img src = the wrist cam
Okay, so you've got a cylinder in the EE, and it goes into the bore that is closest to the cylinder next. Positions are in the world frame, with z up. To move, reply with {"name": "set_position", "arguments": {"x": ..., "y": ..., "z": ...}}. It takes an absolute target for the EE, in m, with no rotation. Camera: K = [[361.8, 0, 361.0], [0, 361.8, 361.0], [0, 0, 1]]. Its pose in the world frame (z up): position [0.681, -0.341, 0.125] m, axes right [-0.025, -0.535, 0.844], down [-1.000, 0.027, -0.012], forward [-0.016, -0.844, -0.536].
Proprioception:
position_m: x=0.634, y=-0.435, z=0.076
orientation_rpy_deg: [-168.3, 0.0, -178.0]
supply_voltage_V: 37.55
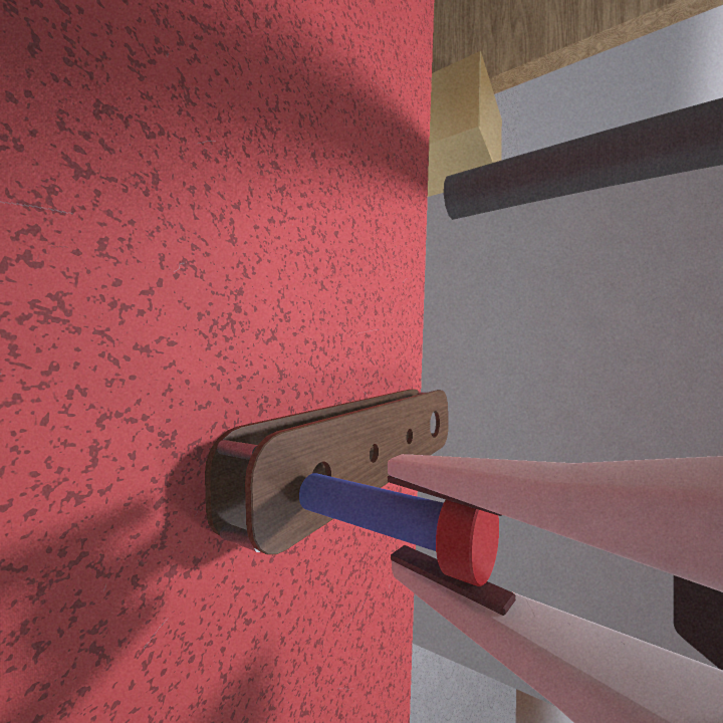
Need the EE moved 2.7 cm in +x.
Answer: {"name": "set_position", "arguments": {"x": 0.661, "y": -0.435, "z": 0.076}}

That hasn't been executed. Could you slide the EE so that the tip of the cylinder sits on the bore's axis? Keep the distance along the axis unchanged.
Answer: {"name": "set_position", "arguments": {"x": 0.635, "y": -0.445, "z": 0.076}}
